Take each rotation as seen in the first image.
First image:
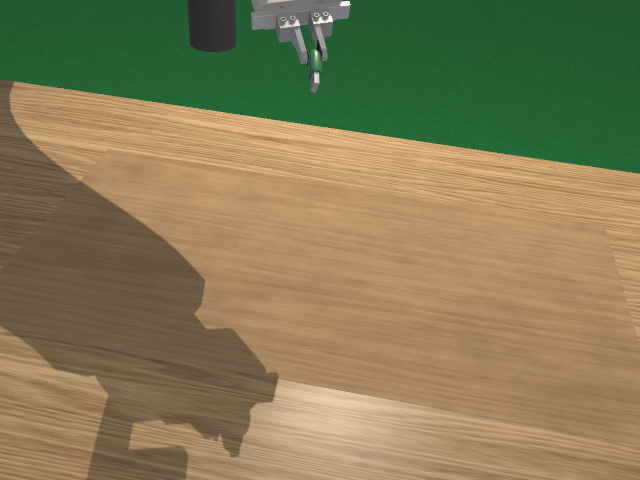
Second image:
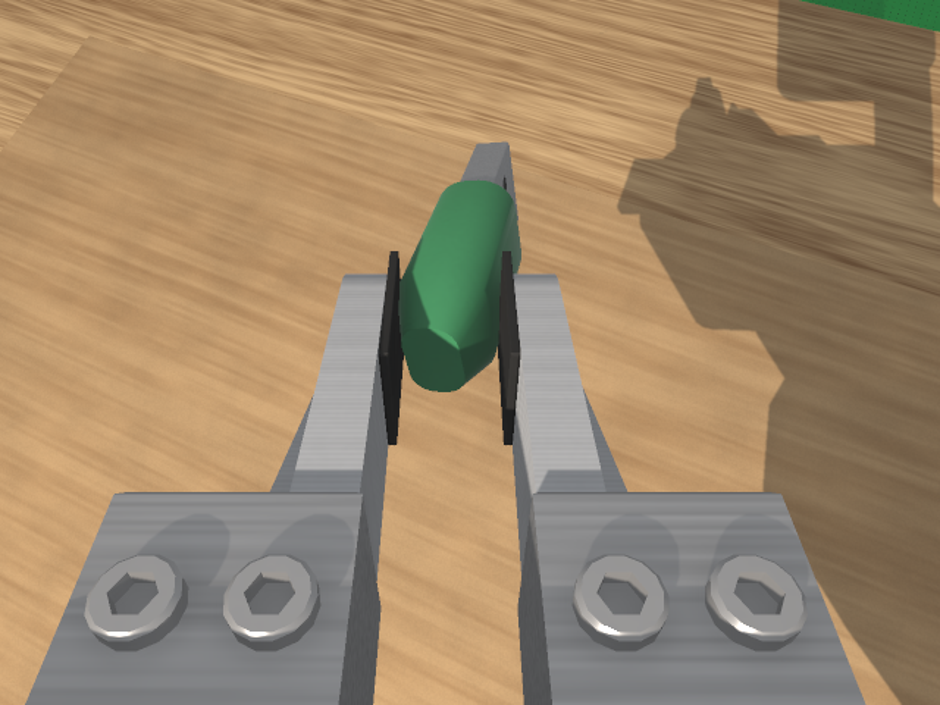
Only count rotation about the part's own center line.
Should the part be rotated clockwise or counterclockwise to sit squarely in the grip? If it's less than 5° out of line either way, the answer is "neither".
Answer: Counterclockwise
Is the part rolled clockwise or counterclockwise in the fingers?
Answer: Clockwise
